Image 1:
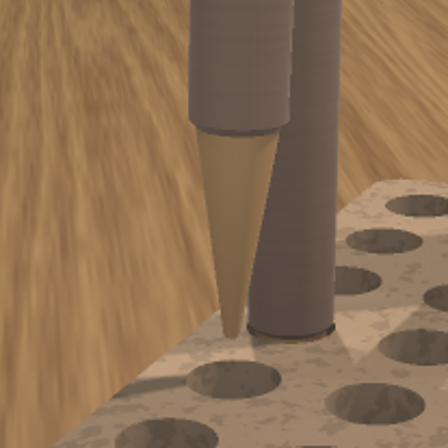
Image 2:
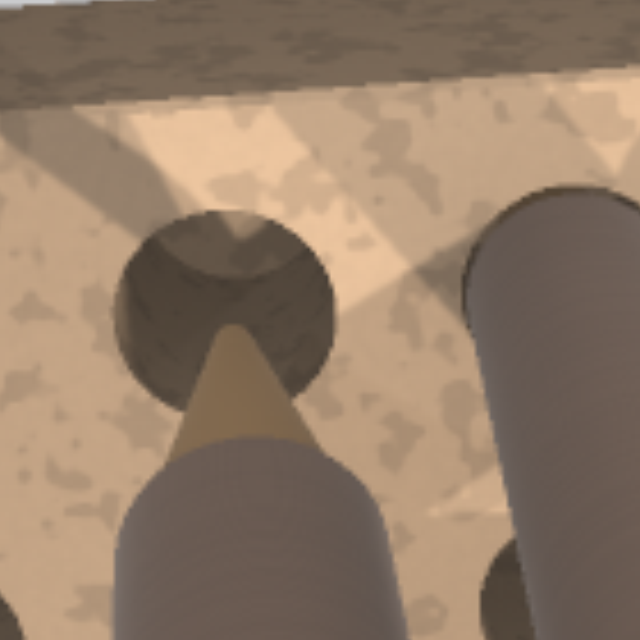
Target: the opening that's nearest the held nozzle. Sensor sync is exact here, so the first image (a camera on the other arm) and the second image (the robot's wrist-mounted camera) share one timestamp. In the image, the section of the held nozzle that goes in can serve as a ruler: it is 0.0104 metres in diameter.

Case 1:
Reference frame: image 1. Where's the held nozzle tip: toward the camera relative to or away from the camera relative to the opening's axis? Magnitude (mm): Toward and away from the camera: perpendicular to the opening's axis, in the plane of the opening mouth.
Away, 0.8 mm
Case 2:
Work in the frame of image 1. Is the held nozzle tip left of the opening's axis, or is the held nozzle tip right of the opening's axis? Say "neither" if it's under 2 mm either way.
neither
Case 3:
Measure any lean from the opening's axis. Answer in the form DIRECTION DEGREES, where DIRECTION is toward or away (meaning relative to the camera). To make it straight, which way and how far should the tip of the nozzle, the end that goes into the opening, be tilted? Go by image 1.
away 2
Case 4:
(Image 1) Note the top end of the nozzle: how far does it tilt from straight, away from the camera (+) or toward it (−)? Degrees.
2°
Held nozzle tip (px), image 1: [231, 335]
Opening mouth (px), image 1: [233, 379]
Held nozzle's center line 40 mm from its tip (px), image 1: [241, 12]
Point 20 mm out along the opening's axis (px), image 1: [231, 232]
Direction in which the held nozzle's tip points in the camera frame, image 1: [-0.02, 0.87, 0.50]
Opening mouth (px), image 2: [225, 316]
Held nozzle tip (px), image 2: [233, 342]
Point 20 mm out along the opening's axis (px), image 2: [215, 448]
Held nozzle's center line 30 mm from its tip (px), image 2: [255, 586]
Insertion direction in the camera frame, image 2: [-0.05, -0.32, 0.95]
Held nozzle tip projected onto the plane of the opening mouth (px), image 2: [235, 308]
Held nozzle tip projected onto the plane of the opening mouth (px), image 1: [232, 376]
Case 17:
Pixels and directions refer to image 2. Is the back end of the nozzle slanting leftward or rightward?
It slants rightward.
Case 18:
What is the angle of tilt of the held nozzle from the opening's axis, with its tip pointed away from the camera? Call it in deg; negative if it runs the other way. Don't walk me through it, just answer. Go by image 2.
-1
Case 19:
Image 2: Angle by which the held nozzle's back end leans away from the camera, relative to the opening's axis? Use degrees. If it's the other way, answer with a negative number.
1
